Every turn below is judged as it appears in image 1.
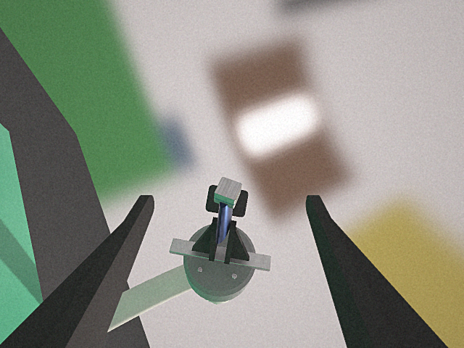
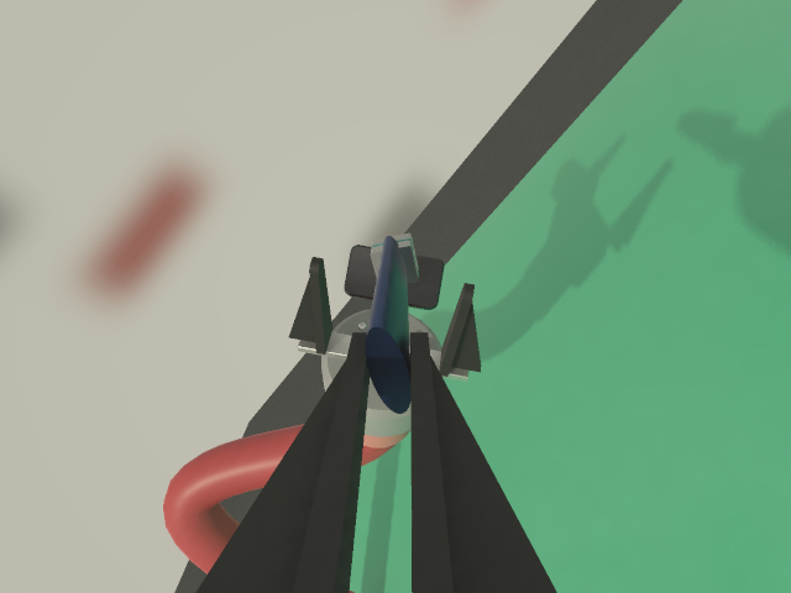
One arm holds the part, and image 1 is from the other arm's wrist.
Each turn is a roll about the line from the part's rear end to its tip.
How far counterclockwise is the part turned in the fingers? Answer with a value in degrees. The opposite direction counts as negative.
-11
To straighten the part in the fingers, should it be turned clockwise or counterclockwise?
counterclockwise
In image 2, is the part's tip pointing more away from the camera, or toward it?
away
